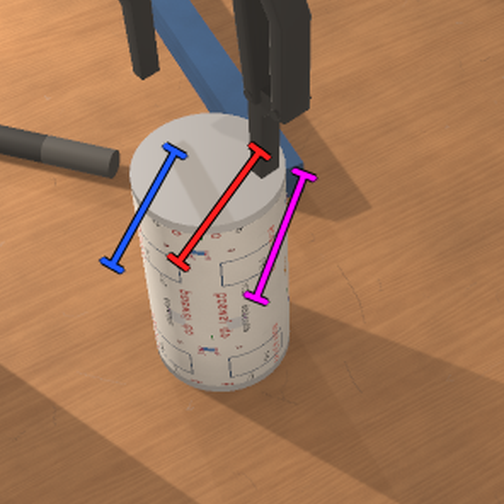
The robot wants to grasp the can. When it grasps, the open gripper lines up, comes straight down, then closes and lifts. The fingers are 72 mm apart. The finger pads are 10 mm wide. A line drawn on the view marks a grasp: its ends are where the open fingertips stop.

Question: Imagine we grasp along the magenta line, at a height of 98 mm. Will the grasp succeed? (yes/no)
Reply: no
